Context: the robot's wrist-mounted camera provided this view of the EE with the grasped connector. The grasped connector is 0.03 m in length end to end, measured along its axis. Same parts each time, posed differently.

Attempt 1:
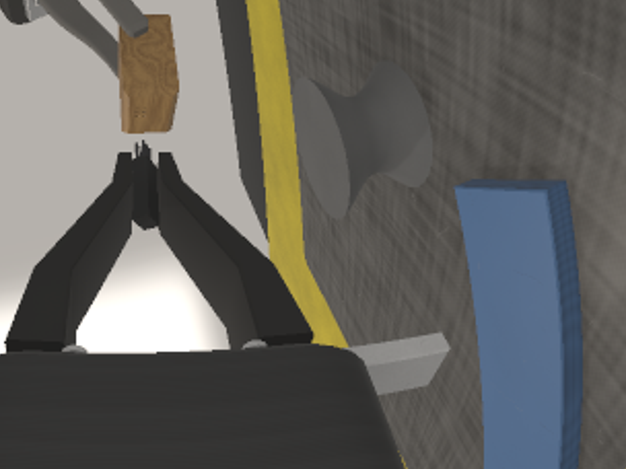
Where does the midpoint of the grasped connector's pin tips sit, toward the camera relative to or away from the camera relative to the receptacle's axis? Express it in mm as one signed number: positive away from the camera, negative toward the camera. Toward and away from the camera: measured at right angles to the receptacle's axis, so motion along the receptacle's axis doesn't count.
0

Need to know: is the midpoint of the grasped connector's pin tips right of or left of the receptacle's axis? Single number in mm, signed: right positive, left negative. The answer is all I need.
0
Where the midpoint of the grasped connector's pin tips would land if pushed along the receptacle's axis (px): (140, 112)
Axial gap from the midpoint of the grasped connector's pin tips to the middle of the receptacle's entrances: 13 mm

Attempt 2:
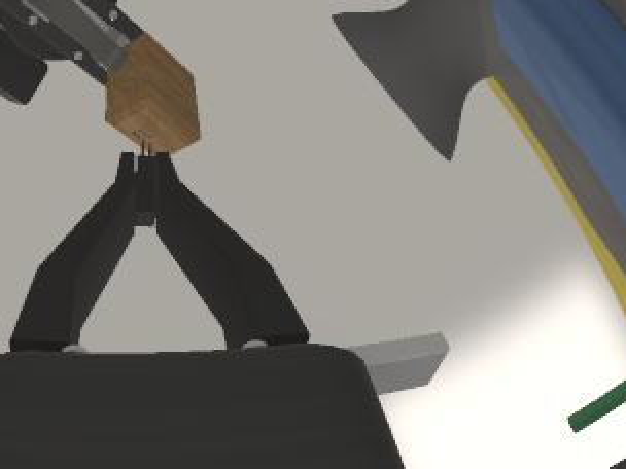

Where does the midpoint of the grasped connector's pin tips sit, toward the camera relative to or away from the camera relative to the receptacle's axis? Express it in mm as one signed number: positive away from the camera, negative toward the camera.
1

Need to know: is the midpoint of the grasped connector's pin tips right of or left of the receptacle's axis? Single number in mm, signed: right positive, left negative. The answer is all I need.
1
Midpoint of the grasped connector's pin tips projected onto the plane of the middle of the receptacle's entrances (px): (145, 137)
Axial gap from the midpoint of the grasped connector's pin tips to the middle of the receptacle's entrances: 4 mm

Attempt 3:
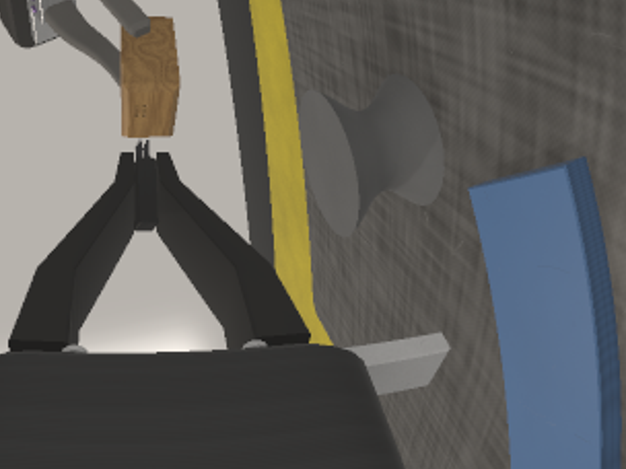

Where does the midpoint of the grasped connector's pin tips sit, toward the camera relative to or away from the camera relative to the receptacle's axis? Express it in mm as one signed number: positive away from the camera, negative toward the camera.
4
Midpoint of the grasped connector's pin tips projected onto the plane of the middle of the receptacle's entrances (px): (140, 118)
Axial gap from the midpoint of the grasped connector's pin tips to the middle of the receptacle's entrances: 11 mm

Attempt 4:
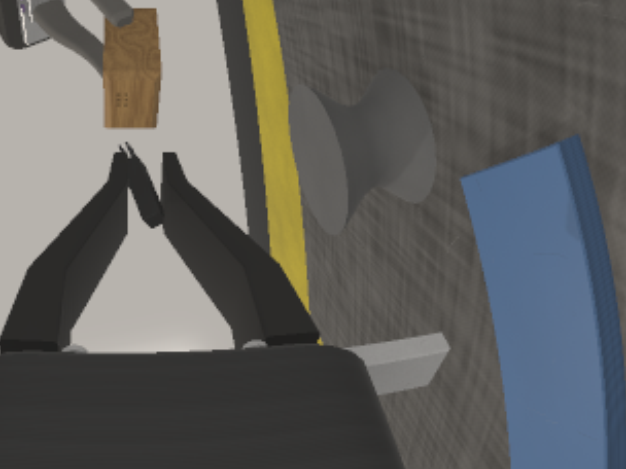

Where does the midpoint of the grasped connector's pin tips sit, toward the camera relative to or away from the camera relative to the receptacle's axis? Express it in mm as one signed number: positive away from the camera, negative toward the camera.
10

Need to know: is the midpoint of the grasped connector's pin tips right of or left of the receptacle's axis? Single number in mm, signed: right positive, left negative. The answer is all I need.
1
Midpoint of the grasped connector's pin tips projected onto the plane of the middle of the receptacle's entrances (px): (125, 119)
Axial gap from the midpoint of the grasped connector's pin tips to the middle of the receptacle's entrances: 12 mm

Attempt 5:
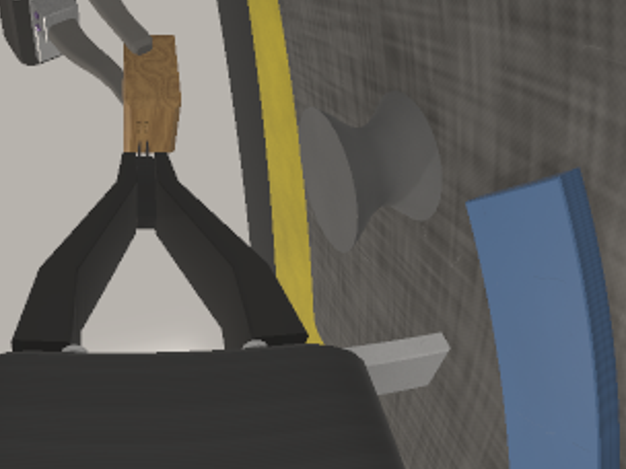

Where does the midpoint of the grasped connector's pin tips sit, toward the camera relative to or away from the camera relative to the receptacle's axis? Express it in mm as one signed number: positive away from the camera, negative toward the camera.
0

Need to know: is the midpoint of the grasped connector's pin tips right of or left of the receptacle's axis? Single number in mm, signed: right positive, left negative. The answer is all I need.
0
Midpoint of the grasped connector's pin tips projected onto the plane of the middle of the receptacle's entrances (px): (142, 127)
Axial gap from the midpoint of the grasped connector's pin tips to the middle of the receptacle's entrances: 8 mm

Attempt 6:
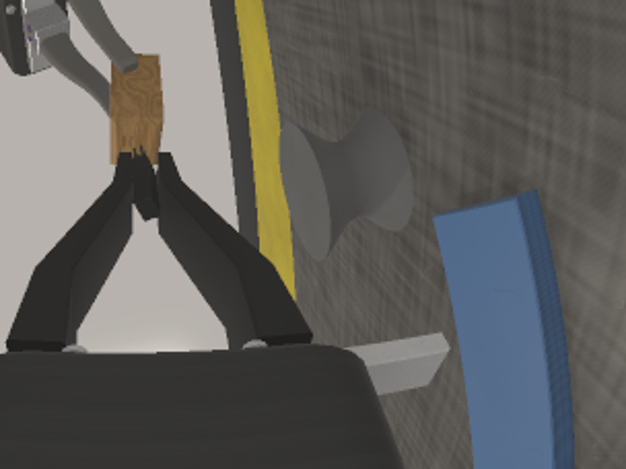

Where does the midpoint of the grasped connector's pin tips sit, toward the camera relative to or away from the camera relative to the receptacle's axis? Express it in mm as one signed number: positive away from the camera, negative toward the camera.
-9

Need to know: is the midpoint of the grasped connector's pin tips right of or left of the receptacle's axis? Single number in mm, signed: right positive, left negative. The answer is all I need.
5
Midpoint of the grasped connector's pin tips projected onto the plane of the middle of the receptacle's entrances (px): (139, 126)
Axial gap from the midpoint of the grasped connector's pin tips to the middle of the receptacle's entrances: 12 mm

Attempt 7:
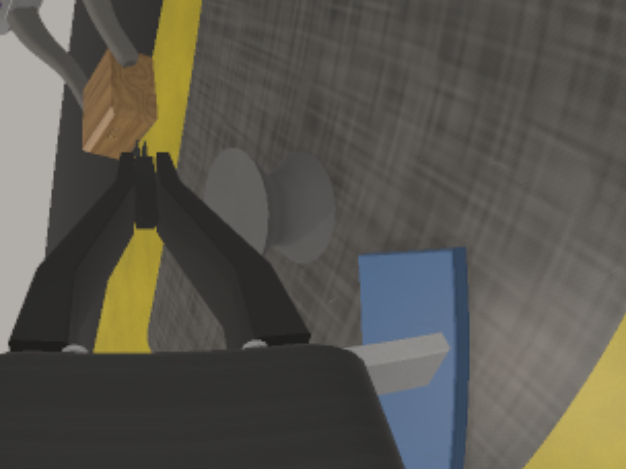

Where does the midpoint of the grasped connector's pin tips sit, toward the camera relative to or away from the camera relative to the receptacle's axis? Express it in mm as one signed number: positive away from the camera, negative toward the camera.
-15

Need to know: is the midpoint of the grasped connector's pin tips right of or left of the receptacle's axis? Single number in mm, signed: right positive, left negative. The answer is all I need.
9
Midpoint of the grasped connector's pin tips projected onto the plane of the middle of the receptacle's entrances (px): (137, 106)
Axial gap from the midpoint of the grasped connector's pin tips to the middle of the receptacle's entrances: 17 mm

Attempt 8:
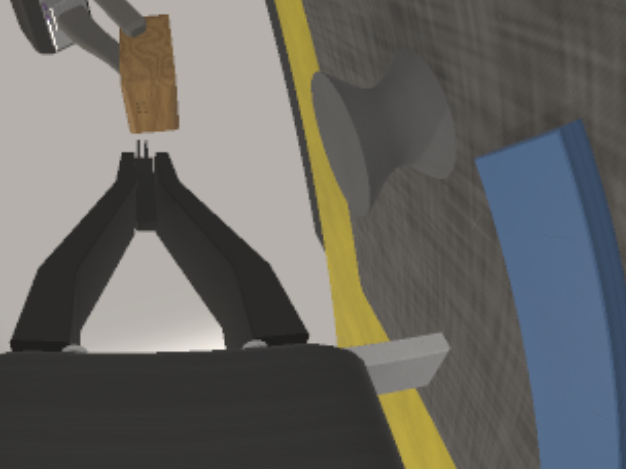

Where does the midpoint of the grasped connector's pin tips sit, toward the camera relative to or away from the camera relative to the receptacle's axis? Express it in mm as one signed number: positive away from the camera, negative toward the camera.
-1

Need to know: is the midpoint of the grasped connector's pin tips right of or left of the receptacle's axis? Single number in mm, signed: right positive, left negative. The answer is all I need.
-1
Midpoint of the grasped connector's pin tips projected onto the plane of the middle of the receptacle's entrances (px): (140, 106)
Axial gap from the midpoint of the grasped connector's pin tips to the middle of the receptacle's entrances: 16 mm
